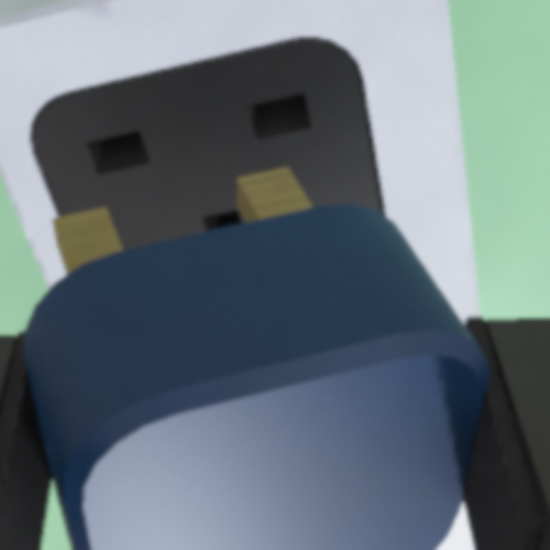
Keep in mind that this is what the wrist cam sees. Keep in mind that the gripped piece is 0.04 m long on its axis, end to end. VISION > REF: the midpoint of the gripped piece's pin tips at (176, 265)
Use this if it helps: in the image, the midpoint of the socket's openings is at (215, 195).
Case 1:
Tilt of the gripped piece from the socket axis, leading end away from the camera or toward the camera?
Toward

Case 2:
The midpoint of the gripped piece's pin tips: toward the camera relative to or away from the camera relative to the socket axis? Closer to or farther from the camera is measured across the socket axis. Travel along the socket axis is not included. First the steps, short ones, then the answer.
Leading end at (176, 265), socket at (215, 195)
Gap along the axis ≈ 19.6 mm
Pushed straight in, it lands at (180, 181)
Its miss has a component of 13.3 px toward the camera
Scale that way ≈ 6.33 px/mm
Offset = 13.3 / 6.33 = 2.1 mm
Answer: Toward

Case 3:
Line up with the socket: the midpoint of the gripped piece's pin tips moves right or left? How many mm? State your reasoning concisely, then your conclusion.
Leading end at (176, 265), socket at (215, 195)
Gap along the axis ≈ 19.6 mm
Pushed straight in, it lands at (180, 181)
Its miss has a component of 34.9 px left
Scale that way ≈ 7.3 px/mm
Offset = 34.9 / 7.3 = 4.8 mm
Answer: Right, 4.8 mm

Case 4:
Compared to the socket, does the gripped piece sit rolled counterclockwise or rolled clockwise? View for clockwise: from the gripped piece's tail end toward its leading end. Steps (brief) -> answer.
Across its leading end, its midline runs from (64, 291) to (284, 240)
Matched to the socket, that would run from (69, 307) to (283, 223)
So it's rolled about 11° clockwise
Answer: Clockwise

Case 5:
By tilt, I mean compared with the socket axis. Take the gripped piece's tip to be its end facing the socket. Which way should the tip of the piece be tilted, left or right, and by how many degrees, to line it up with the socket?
Right, 18 degrees

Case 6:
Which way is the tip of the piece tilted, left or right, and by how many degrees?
Left, 18 degrees
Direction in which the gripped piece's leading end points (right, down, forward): [-0.28, -0.70, 0.66]
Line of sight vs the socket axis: 32 deg
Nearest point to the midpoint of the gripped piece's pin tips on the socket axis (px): (214, 280)
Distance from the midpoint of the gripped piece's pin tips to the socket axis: 5.2 mm
